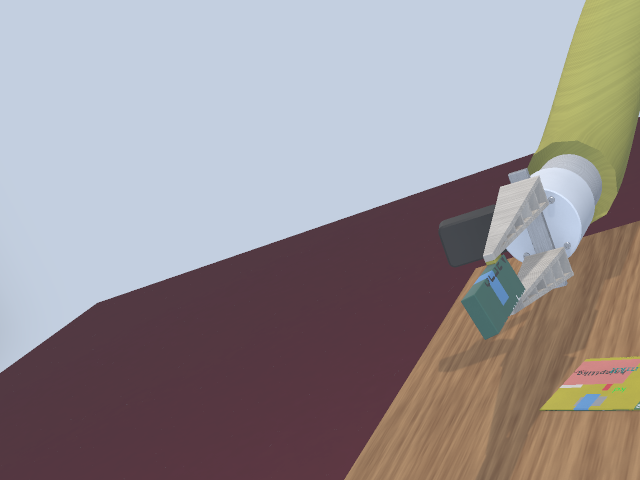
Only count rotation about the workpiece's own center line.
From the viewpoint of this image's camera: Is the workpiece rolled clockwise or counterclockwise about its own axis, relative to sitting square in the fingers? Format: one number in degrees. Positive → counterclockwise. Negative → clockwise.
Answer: 12.1
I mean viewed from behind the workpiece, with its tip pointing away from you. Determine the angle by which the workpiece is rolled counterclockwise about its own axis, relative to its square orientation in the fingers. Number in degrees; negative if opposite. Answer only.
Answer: -12.1
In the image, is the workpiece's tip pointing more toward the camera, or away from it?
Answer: Toward
